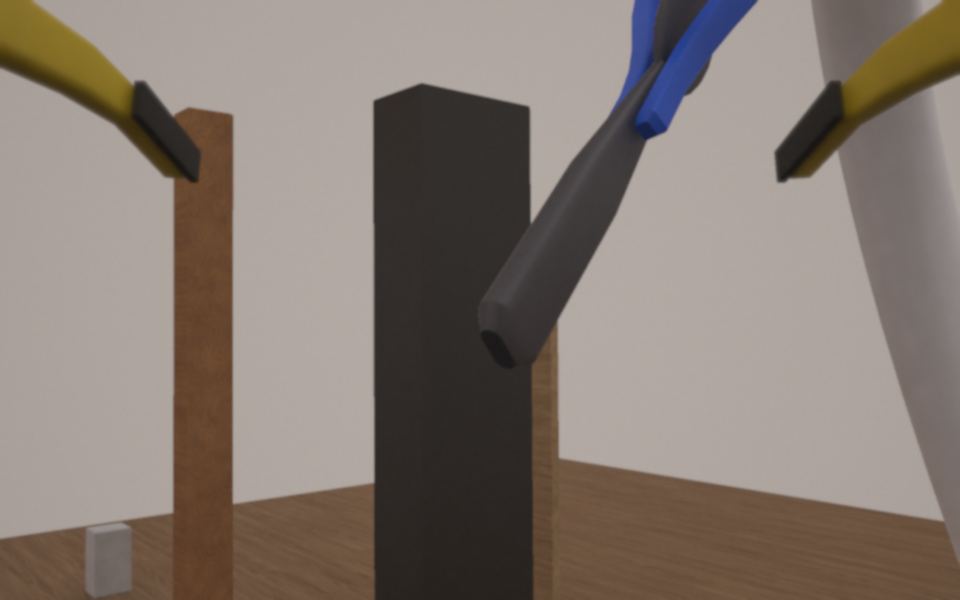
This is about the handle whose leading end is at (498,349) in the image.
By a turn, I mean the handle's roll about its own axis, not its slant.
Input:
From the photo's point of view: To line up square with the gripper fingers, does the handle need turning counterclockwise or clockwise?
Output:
Counterclockwise

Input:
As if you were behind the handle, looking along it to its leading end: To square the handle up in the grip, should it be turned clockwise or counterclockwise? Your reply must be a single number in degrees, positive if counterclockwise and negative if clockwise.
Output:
-15.3

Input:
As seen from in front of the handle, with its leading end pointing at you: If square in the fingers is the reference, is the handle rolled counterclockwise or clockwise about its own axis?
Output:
Clockwise
